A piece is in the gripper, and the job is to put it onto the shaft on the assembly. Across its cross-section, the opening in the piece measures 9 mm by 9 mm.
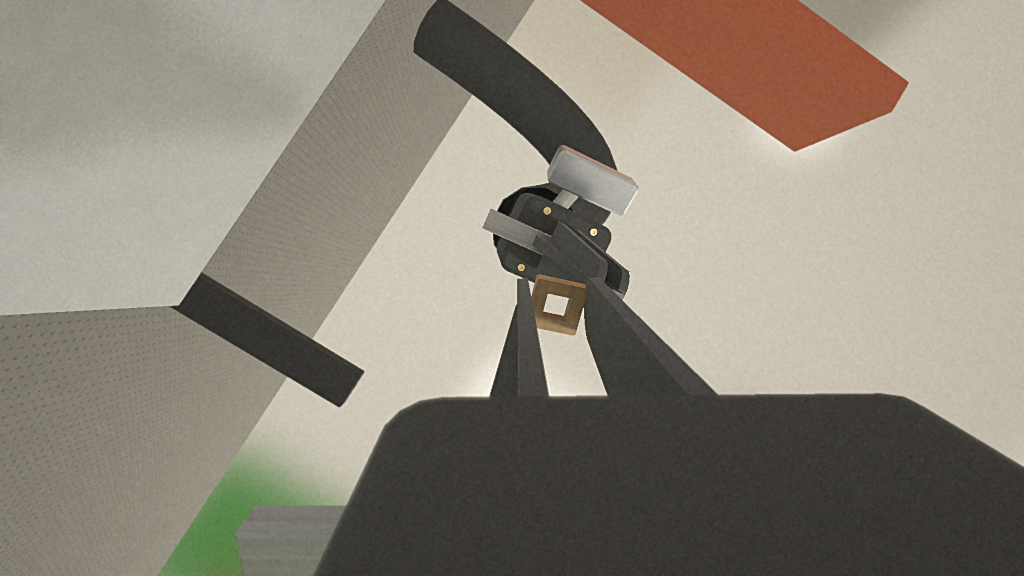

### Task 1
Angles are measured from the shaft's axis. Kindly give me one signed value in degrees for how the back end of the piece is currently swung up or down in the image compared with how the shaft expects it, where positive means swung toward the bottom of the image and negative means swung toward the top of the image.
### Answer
+5.2°

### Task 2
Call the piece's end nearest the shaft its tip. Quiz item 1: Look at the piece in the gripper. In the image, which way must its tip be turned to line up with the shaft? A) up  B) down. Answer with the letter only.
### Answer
B

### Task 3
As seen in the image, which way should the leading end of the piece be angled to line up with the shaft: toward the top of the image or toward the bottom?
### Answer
bottom

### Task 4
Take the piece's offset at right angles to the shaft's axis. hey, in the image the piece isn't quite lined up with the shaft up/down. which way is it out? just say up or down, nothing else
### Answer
up

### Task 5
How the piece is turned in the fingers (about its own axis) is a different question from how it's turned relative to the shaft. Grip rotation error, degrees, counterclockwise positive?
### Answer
-13.4°

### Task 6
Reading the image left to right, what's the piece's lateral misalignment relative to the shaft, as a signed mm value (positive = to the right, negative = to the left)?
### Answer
-25 mm

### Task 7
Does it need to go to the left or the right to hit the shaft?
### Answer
right

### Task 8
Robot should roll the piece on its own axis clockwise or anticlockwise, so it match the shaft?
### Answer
clockwise

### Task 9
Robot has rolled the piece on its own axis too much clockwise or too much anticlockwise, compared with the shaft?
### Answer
anticlockwise
